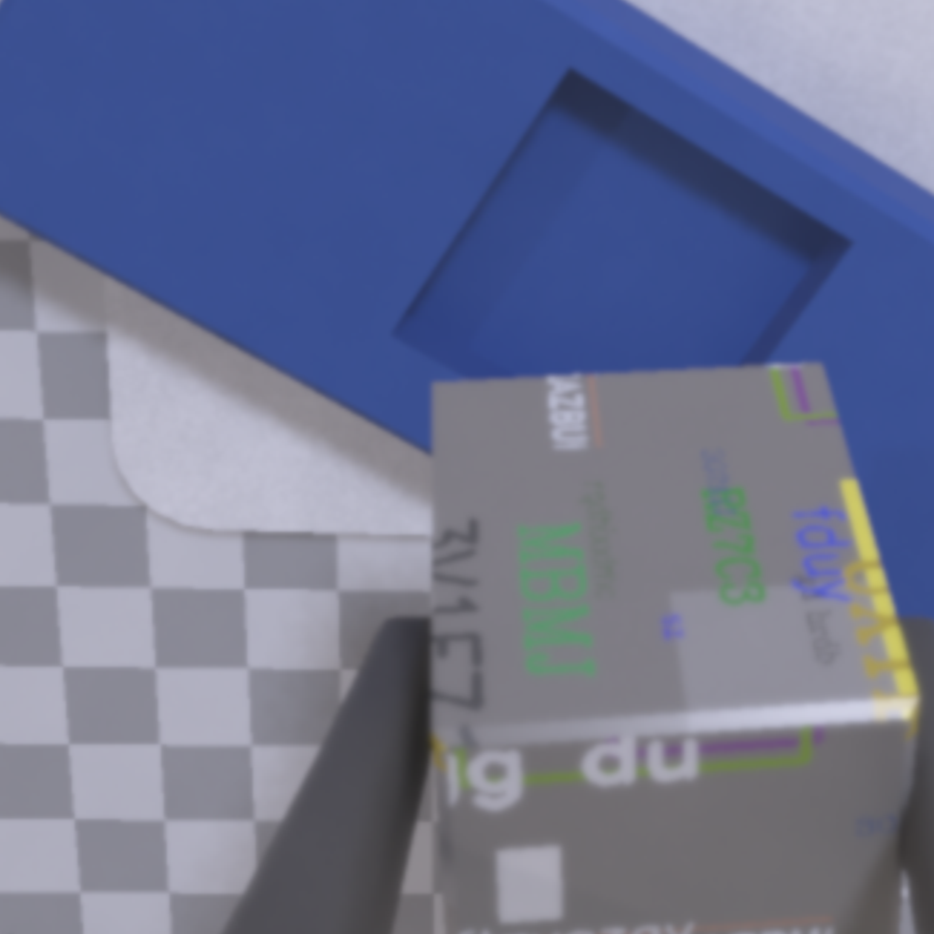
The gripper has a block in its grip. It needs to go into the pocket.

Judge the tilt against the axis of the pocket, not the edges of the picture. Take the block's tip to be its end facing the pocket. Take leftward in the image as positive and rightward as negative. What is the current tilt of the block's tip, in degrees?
4°

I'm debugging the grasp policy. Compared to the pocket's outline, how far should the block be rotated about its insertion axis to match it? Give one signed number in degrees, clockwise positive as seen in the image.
34°

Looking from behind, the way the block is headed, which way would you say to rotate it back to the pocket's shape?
Clockwise.

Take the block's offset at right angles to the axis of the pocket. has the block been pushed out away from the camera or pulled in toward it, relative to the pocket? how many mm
pushed out away from the camera, 7 mm

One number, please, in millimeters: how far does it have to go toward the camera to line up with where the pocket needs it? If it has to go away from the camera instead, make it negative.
+7 mm

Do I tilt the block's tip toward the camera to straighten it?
No.
